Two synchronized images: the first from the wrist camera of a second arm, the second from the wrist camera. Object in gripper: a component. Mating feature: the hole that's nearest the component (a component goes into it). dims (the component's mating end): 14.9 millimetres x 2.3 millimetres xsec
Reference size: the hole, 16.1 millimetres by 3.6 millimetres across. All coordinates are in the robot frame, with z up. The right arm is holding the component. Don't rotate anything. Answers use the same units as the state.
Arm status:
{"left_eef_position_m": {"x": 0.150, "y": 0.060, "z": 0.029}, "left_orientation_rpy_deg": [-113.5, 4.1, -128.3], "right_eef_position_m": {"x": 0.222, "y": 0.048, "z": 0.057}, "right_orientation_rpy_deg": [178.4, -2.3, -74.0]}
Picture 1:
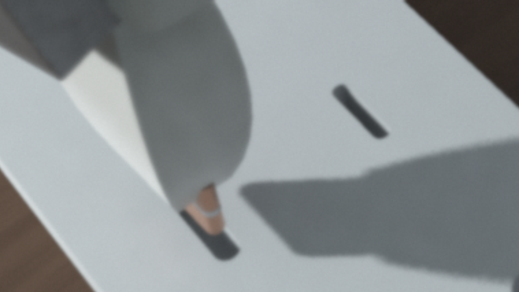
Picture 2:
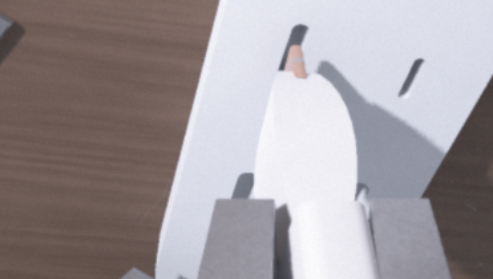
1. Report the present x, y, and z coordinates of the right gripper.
{"x": 0.222, "y": 0.048, "z": 0.057}

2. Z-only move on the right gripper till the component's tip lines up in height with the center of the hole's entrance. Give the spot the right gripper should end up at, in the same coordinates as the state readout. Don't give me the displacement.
{"x": 0.222, "y": 0.048, "z": 0.052}
